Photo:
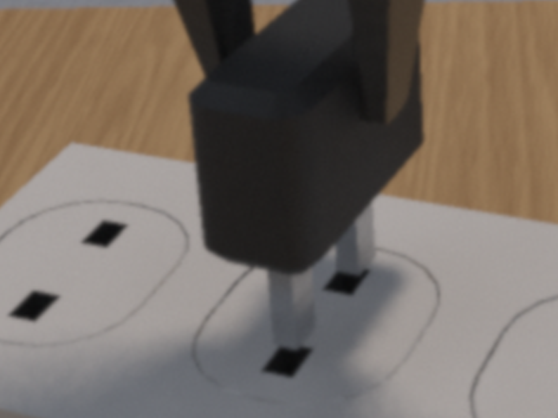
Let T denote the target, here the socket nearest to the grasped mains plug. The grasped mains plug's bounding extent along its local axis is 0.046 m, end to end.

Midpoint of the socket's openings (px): [318, 318]
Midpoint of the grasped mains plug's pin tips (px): [326, 301]
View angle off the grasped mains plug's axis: 57°
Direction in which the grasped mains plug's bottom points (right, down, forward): [0.06, 0.90, 0.42]
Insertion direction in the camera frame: [0.08, 0.89, 0.46]
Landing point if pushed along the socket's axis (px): [327, 311]
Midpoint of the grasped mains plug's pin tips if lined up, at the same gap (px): [317, 308]
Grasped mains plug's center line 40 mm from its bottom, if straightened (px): [305, 73]
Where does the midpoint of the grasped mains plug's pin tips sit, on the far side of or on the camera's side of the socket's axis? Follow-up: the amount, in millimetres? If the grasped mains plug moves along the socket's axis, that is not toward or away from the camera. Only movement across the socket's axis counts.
Far side, 1.8 mm
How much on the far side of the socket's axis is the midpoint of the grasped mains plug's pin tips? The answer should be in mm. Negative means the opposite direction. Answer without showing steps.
1.8
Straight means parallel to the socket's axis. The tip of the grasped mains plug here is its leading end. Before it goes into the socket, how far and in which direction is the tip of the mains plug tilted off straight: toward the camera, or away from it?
2° toward the camera
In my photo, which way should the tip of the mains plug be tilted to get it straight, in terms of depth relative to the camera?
Away from the camera
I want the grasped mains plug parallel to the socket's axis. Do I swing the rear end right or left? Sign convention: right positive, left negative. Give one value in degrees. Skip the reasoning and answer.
-1
